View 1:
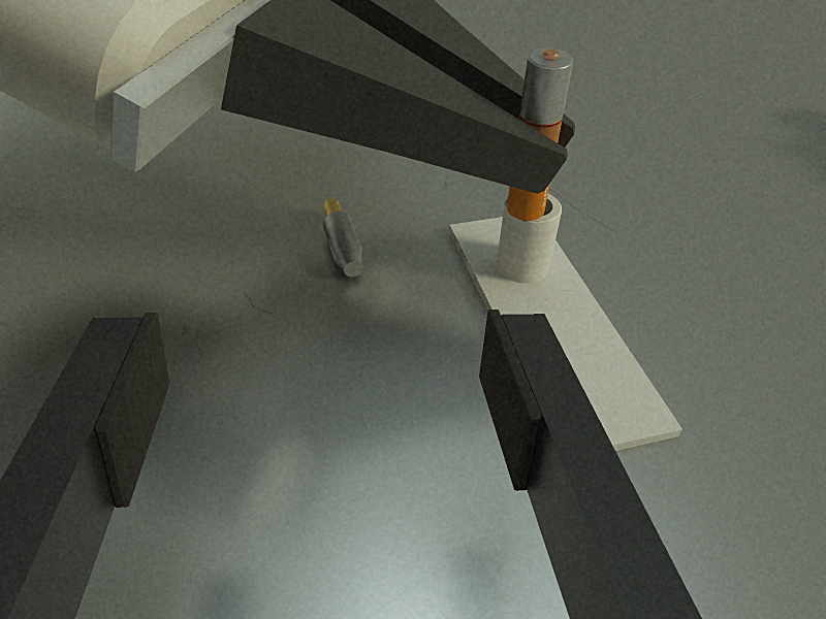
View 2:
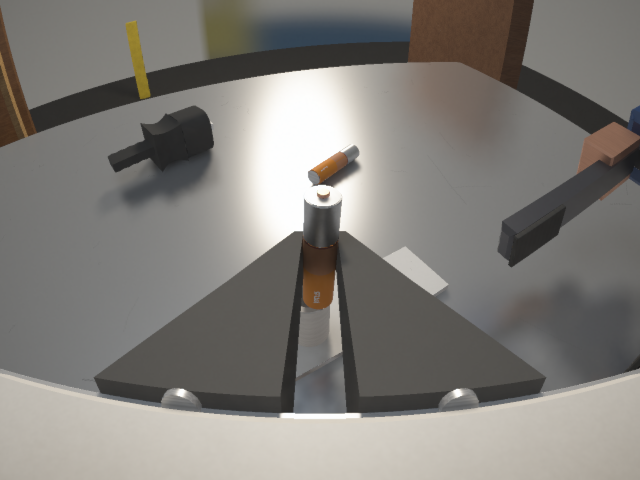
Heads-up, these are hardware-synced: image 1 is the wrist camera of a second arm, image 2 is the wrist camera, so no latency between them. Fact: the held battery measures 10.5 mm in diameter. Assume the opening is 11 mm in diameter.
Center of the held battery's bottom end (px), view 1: x=525, y=209
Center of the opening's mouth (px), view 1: x=533, y=204
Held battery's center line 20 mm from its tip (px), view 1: x=535, y=147
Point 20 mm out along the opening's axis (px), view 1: x=544, y=141
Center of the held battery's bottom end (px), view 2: x=317, y=298
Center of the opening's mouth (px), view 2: x=307, y=295
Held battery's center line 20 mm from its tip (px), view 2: x=319, y=258
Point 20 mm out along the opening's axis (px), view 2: x=306, y=255
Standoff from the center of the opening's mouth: 0 mm
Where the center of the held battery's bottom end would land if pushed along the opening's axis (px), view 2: x=317, y=298
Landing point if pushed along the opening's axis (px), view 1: x=525, y=210

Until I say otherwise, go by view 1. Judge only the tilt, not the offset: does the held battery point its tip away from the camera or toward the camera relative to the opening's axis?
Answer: Away

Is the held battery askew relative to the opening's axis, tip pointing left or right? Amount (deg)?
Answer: 0.2° right

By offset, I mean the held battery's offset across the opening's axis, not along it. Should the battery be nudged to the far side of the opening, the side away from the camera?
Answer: Yes

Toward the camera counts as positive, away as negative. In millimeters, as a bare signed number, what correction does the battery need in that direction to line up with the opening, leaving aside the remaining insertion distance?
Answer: -3
